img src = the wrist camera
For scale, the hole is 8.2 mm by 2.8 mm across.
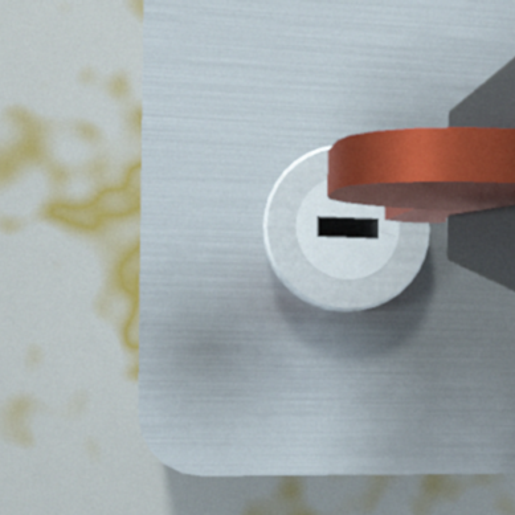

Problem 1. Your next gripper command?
Tilt the held object's rear end 3.1° toward the top of the picture, pivoting on its tip. Shift the held object 4.1 mm to the left and 1.2 mm toward the top of the picture. Then slide it straight in.
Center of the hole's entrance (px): (348, 227)
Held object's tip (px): (415, 212)
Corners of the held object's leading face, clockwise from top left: (405, 200), (426, 201), (426, 223), (405, 222)
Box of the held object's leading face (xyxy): [405, 200, 426, 223]
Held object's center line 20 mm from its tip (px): (453, 199)
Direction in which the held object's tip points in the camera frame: [-0.20, -0.06, 0.98]
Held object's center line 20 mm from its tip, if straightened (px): (453, 187)
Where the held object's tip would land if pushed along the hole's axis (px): (378, 237)
